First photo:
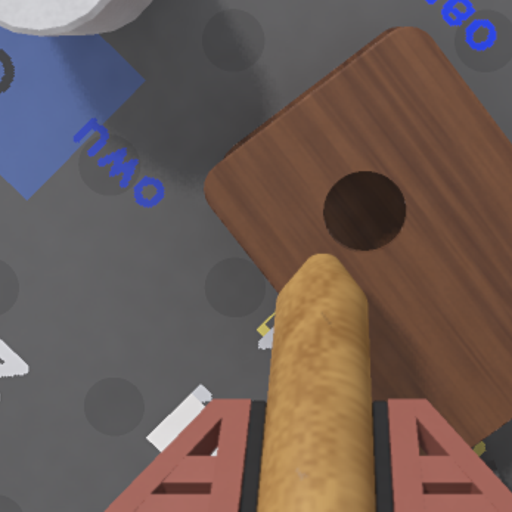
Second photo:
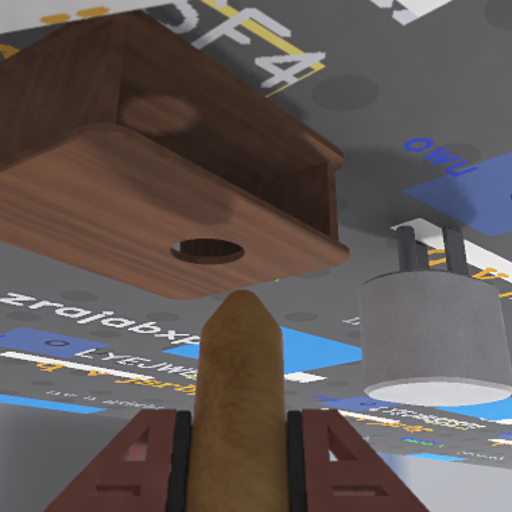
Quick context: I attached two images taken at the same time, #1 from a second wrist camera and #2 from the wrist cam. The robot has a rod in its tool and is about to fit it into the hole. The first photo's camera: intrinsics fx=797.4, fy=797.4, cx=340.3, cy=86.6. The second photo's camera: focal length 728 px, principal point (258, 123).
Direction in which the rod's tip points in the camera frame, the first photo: [0.00, -0.53, 0.85]
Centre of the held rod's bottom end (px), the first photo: (323, 266)
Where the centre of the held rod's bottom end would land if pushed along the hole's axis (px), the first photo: (324, 247)
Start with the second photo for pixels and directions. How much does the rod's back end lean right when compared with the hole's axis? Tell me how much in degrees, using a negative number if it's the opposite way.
-1
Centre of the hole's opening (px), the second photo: (207, 252)
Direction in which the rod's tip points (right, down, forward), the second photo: [0.00, -0.53, 0.85]
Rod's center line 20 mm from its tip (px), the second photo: (240, 397)
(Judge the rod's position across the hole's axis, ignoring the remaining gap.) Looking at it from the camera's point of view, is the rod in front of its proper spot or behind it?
front
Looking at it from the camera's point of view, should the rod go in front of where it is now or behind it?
behind
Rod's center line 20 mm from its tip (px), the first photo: (320, 371)
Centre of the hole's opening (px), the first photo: (365, 212)
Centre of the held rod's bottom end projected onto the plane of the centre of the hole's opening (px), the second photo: (243, 240)
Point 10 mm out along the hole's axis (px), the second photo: (205, 303)
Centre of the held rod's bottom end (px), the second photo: (242, 301)
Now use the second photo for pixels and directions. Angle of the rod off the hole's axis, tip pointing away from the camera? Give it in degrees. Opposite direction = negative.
28
